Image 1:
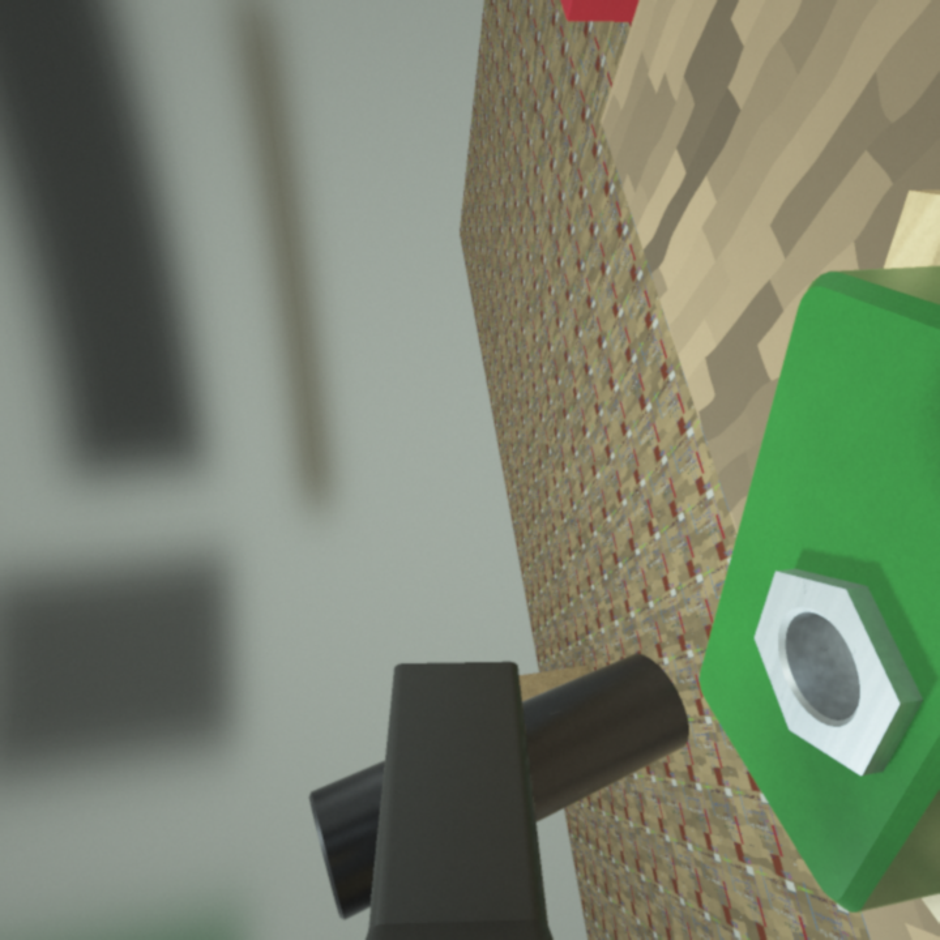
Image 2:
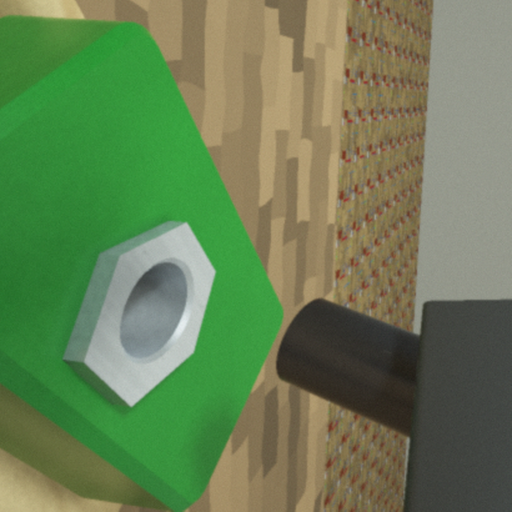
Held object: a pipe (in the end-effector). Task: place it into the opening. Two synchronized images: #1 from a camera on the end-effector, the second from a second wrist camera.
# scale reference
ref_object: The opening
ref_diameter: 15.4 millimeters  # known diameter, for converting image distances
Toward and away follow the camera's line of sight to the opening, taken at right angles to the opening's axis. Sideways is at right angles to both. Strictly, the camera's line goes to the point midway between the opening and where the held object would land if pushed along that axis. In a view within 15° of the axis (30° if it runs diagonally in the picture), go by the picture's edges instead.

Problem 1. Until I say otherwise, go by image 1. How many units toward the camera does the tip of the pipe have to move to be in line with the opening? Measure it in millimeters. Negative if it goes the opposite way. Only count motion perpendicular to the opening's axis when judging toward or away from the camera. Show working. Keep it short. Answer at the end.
Image 1: leading end at (654, 700), opening at (815, 665)
Image 2: leading end at (305, 338), opening at (160, 309)
Let g be the gap along the axis, d the offset away from image 1's camera, and s the offset downward in image 1
s ≈ 1.2 mm
In image 1 it looks 20.6 mm out along the axis: 0.83 g + 0.57 d = 20.6
In image 2 it looks 1.9 mm across the axis (down is positive): -0.9 d + 0.45 s = 1.9
Solving: g = 25.9 mm, d = -1.5 mm
=> -1.5
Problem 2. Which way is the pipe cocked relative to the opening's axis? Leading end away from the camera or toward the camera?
Away
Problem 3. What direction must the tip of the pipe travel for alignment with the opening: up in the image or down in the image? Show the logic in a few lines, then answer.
Leading end at (654, 700), opening at (815, 665)
Gap along the axis ≈ 26.0 mm
Pushed straight in, it lands at (824, 673)
Its miss has a component of 9.4 px down in the image
Scale that way ≈ 7.56 px/mm
Offset = 9.4 / 7.56 = 1.2 mm
=> Up
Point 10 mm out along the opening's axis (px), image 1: (752, 675)
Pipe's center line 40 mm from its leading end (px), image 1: (376, 830)
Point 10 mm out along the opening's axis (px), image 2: (216, 316)
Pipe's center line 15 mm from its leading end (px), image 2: (386, 372)
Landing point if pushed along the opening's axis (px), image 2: (154, 321)
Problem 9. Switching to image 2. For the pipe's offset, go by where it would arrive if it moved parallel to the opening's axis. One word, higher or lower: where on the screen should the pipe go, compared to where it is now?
higher
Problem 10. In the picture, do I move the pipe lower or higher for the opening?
Move it higher in the picture.
